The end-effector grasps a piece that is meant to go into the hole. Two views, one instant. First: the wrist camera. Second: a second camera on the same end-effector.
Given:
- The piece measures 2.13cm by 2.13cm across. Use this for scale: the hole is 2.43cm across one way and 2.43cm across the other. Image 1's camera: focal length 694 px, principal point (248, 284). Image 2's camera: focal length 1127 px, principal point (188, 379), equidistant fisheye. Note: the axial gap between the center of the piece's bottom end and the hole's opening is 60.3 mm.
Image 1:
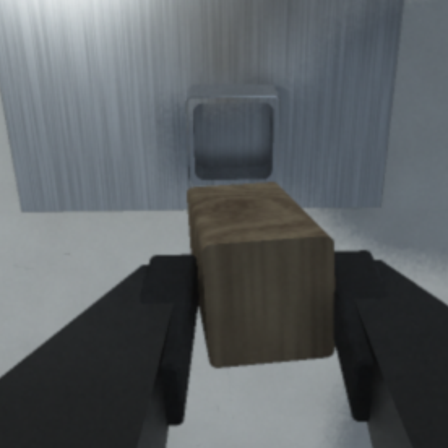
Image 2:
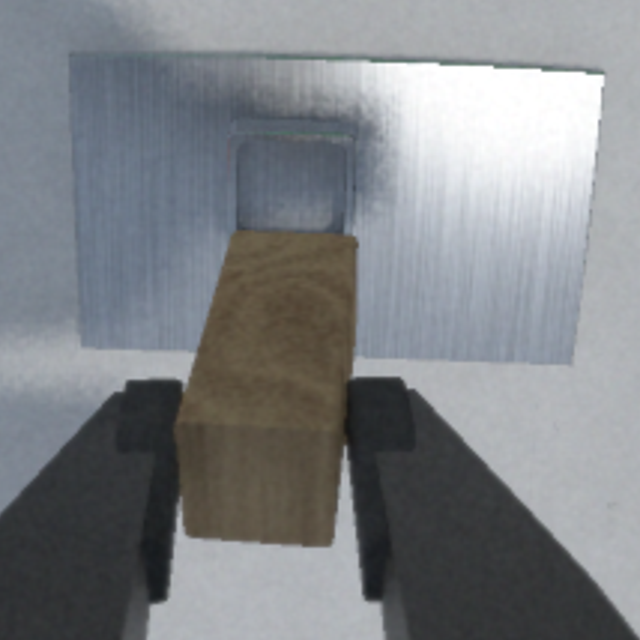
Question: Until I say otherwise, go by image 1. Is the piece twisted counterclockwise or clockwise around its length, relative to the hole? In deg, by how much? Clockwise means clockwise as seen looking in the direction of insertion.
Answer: Counterclockwise, 2 degrees

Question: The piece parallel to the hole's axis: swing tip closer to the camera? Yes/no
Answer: Yes

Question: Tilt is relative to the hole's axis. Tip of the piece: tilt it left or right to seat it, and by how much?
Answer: Right by 6°

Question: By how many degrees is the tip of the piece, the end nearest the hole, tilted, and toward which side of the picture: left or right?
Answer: 6° to the left

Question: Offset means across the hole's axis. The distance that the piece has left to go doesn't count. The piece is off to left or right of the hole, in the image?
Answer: Left

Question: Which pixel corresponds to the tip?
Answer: (235, 230)

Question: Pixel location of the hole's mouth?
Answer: (233, 142)

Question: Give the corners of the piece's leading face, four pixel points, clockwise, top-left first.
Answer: (186, 187), (279, 181), (281, 270), (192, 277)

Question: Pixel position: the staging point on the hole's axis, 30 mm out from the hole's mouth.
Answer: (236, 178)

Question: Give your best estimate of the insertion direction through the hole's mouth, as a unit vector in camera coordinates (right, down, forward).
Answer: [-0.05, -0.50, 0.86]

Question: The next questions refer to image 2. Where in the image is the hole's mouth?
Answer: (291, 194)

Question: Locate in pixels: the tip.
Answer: (295, 286)

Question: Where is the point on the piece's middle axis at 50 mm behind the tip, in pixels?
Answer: (257, 483)

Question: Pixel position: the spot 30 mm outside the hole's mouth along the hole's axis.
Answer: (289, 236)

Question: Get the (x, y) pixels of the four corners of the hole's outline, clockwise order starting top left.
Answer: (236, 140), (347, 143), (343, 248), (235, 245)

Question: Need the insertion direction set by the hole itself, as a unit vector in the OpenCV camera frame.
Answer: [0.10, -0.42, 0.90]

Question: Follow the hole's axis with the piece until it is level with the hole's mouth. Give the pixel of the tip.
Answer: (297, 192)

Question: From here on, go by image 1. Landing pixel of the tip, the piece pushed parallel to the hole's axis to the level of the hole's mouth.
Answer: (228, 144)
